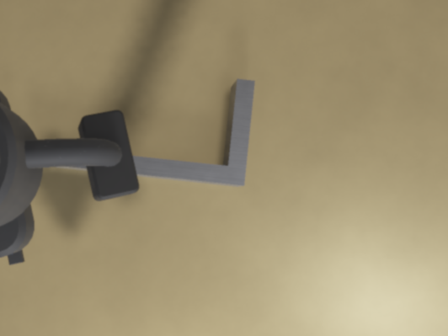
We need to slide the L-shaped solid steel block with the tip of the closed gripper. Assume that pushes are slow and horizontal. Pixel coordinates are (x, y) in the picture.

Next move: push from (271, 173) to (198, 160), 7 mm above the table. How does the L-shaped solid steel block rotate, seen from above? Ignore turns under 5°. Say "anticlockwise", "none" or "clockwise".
none

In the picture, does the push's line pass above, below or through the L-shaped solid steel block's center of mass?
Through it

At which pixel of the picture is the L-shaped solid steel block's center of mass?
(171, 154)

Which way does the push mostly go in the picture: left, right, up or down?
left
